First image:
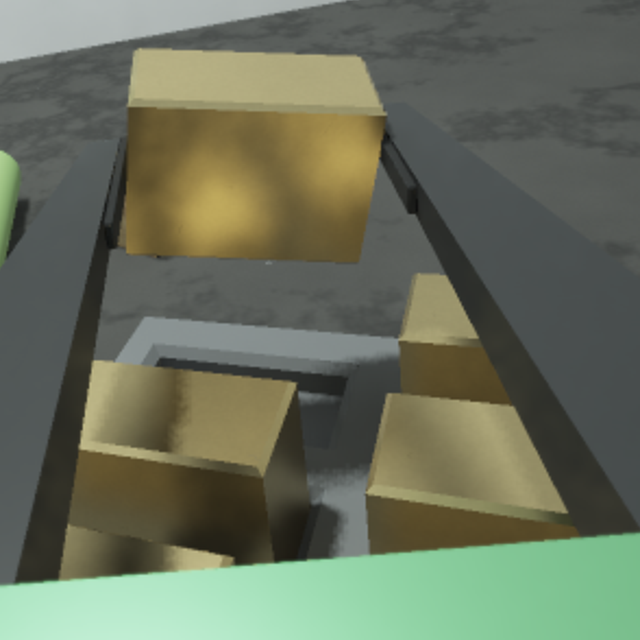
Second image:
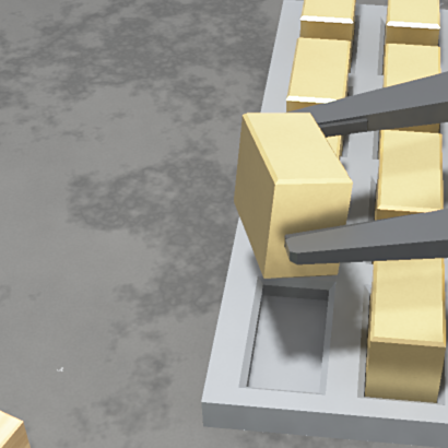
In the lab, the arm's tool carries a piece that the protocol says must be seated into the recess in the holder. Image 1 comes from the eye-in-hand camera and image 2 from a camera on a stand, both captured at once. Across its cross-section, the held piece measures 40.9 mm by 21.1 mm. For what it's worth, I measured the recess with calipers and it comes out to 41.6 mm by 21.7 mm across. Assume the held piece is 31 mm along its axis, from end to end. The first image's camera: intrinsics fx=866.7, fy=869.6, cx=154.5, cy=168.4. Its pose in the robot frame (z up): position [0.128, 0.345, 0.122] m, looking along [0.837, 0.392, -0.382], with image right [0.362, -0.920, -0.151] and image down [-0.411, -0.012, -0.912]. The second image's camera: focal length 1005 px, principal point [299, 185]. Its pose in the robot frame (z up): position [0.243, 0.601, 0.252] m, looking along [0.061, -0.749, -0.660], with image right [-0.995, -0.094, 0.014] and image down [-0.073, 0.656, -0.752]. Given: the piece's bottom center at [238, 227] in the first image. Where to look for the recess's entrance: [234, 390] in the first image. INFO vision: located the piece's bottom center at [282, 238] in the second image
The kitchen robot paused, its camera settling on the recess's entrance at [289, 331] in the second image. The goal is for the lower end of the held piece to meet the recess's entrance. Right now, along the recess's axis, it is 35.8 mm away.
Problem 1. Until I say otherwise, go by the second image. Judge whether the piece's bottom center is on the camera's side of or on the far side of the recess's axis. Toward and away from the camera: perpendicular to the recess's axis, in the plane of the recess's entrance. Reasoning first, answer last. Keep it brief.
The second image: bottom at [282, 238], recess at [289, 331]
The first image: bottom at [238, 227], recess at [234, 390]
Let g be the gap along the axis, d the offset away from the second image's camera, and s the offset to the right in the second image
s ≈ -2.3 mm
In the second image it looks 26.7 mm out along the axis: 0.65 g + 0.76 d = 26.7
In the first image it looks 29.0 mm out along the axis: 0.79 g - 0.17 d - 0.58 s = 29.0
Solving: g = 36.0 mm, d = 4.4 mm
Final answer: far side
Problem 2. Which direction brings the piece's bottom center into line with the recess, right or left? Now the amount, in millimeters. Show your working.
Bottom at [282, 238], recess at [289, 331]
Gap along the axis ≈ 35.8 mm
Pushed straight in, it lands at [282, 320]
Its miss has a component of 7.5 px left
Scale that way ≈ 3.2 px/mm
Offset = 7.5 / 3.2 = 2.3 mm
Final answer: right, 2.3 mm
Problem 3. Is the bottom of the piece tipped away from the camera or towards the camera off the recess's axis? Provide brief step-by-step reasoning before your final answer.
If it were straight, the piece would be seen about 46° from end-on
It's seen about 58° from end-on
Its top leans 58 - 46 = 12° away from the camera, so its bottom points towards the camera
Final answer: towards
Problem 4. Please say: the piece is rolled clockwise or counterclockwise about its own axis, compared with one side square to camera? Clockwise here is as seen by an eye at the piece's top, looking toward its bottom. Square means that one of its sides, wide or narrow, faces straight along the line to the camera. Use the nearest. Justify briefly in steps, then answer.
Across its bottom, its midline runs from [250, 240] to [314, 237]
Square to the camera, that would run from [250, 234] to [315, 243]
So it's rolled about 18° counterclockwise
Final answer: counterclockwise
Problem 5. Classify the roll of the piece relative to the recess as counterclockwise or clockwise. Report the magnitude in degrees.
counterclockwise, 19°
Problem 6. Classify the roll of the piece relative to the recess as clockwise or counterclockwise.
counterclockwise
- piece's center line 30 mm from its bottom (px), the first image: [252, 81]
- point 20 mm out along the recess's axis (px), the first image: [222, 305]
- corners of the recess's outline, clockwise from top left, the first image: [158, 349], [347, 368], [326, 441], [119, 413]
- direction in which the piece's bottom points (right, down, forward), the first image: [-0.03, 0.85, 0.53]
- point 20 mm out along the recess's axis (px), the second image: [290, 287]
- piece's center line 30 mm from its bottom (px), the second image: [294, 147]
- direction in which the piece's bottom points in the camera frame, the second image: [-0.12, 0.87, 0.48]
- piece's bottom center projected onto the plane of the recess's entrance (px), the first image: [258, 384]
